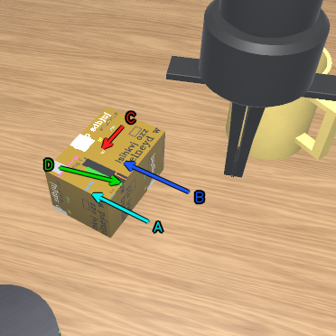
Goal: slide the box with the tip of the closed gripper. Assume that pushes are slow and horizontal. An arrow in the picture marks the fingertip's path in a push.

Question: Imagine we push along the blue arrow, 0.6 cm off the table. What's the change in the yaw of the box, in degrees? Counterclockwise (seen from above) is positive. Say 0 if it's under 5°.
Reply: 37
